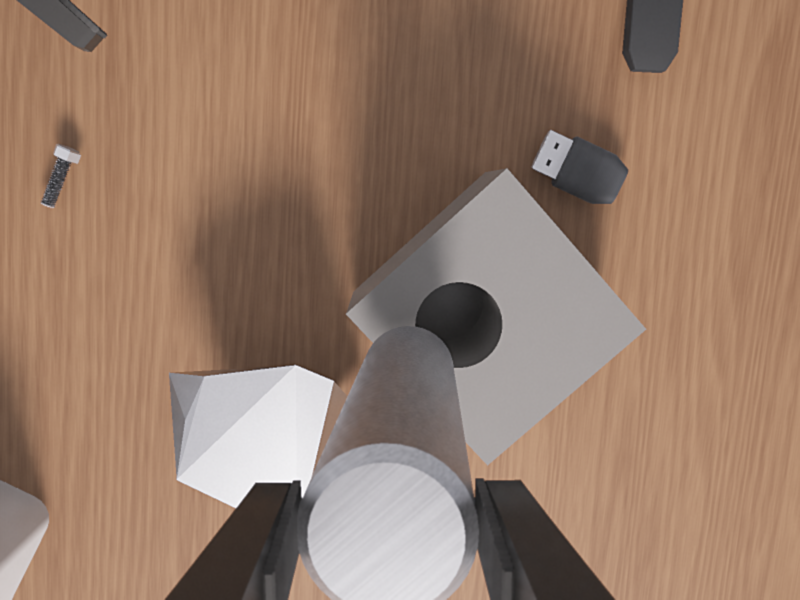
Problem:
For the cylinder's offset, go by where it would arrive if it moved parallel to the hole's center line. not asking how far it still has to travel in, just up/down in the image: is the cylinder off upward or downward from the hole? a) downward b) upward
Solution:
a

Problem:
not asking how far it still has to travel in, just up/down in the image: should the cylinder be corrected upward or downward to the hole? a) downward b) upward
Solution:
b

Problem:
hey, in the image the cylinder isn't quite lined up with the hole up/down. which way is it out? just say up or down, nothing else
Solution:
down

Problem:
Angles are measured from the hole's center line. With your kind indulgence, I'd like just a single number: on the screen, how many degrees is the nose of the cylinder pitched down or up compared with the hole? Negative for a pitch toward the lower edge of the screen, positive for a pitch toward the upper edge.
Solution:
-2°

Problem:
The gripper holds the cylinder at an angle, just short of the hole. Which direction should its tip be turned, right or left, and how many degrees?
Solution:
Left, 3 degrees

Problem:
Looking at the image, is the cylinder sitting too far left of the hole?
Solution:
Yes

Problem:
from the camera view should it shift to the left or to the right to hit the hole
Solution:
to the right
